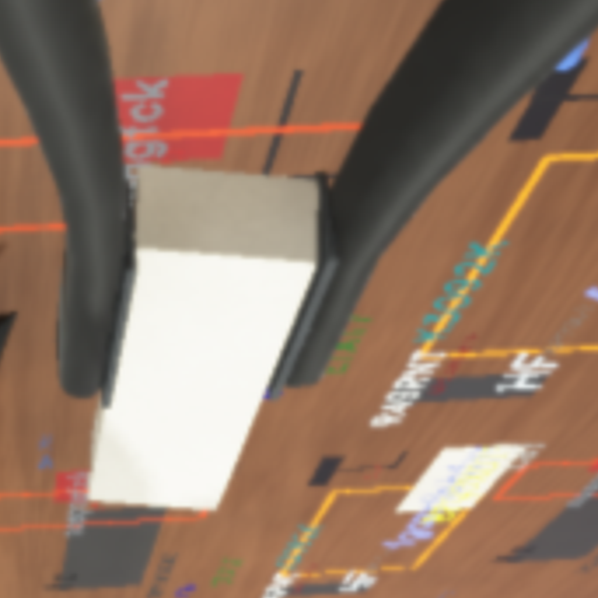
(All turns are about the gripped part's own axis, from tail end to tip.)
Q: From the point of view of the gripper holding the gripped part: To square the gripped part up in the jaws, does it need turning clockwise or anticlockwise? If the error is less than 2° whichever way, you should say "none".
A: Anticlockwise
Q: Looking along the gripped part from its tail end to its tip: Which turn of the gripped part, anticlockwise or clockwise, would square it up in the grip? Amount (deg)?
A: 8° anticlockwise
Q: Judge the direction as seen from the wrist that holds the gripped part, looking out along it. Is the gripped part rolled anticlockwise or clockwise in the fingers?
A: Clockwise
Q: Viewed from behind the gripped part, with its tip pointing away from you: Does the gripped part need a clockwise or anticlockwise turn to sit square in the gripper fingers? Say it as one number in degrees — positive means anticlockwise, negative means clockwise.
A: 8
